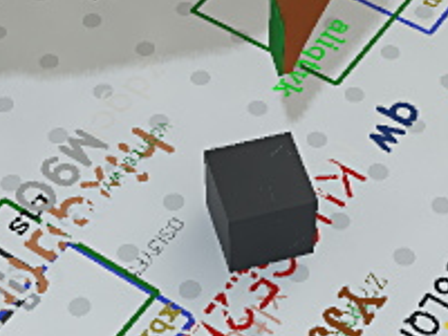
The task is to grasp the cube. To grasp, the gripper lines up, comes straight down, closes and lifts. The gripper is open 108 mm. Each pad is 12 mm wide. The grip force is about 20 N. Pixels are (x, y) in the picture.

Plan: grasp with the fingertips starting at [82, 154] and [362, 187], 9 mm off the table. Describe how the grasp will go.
It slips out as the fingers close.
